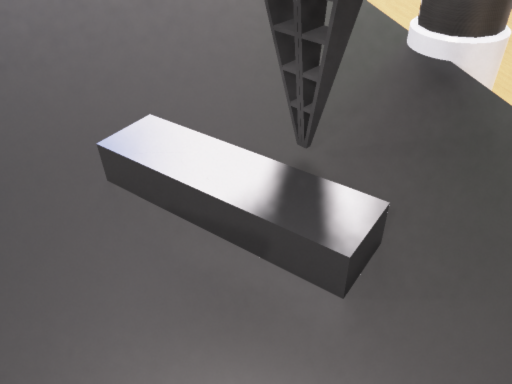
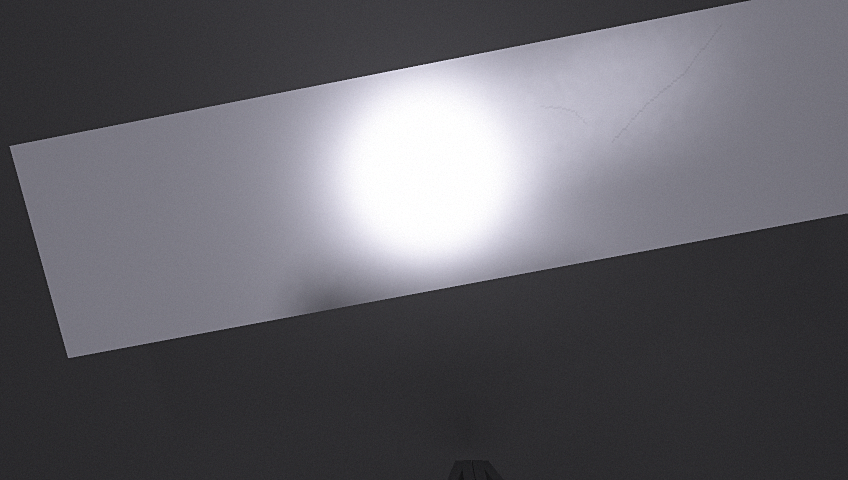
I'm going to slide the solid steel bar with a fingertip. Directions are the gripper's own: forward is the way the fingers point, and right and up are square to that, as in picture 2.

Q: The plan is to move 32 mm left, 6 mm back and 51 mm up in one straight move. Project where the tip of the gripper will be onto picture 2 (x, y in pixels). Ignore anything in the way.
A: (324, 257)

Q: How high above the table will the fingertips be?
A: 14 mm

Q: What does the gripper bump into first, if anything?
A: The solid steel bar
